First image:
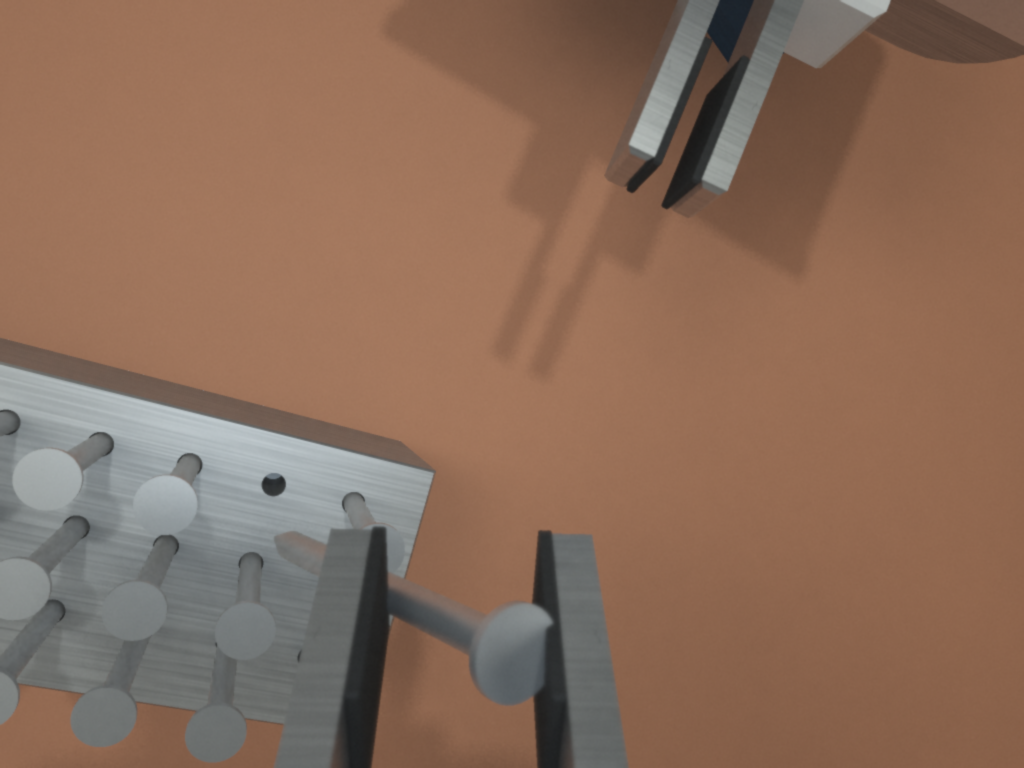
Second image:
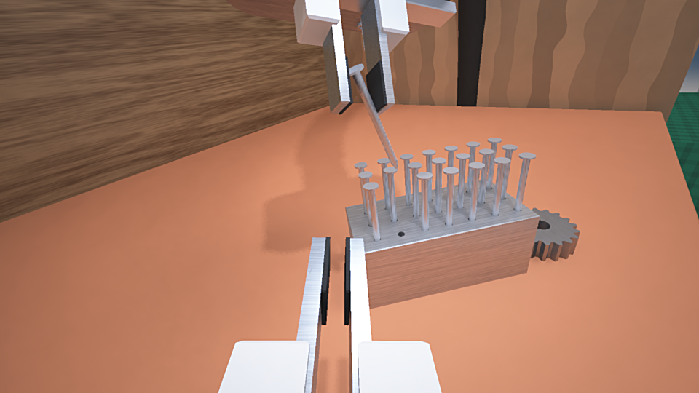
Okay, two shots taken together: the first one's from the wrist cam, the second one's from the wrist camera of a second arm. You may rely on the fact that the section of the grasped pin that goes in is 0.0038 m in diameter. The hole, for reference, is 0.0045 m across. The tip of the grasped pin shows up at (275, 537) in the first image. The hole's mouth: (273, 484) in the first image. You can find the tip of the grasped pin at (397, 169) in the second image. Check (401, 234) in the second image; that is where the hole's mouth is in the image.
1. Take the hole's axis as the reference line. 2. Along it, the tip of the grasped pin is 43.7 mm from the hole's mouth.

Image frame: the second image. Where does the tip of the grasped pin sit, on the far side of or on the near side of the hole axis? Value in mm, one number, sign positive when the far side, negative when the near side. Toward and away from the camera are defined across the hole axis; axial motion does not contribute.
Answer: -0.2
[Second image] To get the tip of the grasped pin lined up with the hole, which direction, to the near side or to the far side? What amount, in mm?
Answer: Far side, 0.2 mm
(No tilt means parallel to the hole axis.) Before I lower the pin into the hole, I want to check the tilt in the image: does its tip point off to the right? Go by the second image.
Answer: Yes
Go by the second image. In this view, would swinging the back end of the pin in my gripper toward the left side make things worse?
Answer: Yes
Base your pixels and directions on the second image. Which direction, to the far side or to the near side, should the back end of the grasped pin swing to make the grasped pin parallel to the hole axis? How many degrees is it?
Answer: Far side, 12°
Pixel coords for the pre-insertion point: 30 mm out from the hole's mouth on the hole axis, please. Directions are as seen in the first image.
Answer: (274, 518)
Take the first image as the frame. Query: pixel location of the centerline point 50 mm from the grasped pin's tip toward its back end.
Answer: (474, 633)
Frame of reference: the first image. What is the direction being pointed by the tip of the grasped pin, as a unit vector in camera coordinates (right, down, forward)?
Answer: [-0.58, -0.02, 0.81]
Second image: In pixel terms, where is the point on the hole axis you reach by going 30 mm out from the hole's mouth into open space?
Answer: (398, 191)
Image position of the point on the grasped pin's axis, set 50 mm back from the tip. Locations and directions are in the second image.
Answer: (360, 83)
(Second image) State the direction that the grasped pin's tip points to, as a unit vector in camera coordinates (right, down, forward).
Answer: [0.41, 0.70, 0.58]
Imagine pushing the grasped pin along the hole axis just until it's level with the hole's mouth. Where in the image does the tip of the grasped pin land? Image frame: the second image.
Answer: (401, 234)
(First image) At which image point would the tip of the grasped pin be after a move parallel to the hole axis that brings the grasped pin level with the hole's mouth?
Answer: (273, 483)
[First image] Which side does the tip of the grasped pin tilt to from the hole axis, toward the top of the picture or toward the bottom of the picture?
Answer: Down
